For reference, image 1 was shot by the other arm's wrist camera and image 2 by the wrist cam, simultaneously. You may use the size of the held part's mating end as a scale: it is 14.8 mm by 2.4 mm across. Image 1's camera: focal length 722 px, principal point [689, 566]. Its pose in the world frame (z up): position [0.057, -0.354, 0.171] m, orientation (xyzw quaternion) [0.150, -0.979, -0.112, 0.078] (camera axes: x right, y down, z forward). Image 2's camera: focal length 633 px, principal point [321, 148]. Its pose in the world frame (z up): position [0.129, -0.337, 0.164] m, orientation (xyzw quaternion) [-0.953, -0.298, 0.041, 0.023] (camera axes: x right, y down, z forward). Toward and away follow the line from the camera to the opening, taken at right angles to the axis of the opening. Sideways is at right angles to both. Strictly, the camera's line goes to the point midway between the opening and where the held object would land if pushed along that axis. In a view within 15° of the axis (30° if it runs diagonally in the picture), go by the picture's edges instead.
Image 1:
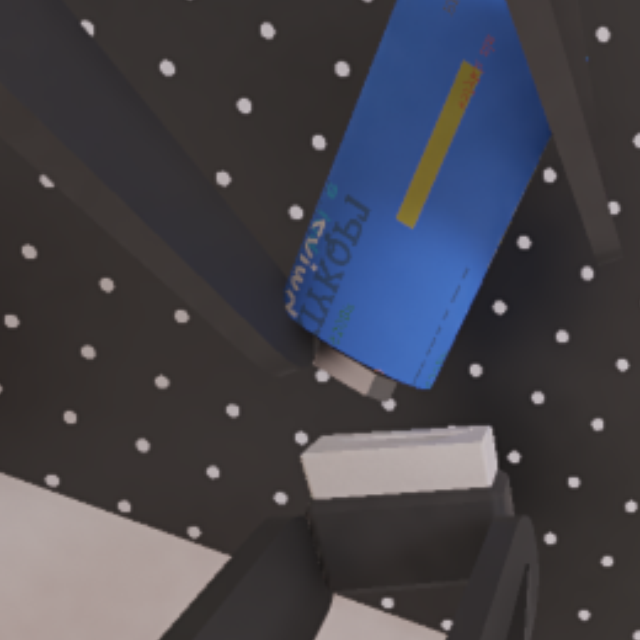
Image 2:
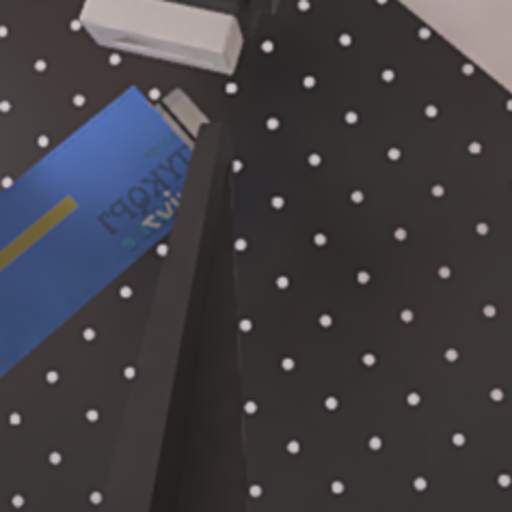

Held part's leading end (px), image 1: [342, 379]
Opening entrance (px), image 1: [400, 438]
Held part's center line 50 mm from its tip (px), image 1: [478, 66]
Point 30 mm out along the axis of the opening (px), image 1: [354, 226]
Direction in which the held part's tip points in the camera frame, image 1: [-0.52, 0.80, 0.30]
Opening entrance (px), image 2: [157, 48]
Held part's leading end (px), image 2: [202, 114]
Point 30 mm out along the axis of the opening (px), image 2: [103, 205]
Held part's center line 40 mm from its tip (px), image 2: [32, 257]
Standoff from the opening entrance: 8 mm
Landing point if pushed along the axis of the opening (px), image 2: [214, 77]
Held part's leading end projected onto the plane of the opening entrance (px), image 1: [354, 427]

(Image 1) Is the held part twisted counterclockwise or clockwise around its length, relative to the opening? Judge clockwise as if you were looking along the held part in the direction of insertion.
Clockwise

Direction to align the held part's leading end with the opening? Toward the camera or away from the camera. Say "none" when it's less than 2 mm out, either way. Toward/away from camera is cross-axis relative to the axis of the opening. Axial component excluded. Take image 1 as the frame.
Toward

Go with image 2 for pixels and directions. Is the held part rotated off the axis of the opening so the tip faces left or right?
Right

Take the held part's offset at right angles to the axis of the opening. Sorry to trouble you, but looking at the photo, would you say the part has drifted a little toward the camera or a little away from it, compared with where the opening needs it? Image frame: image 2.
away
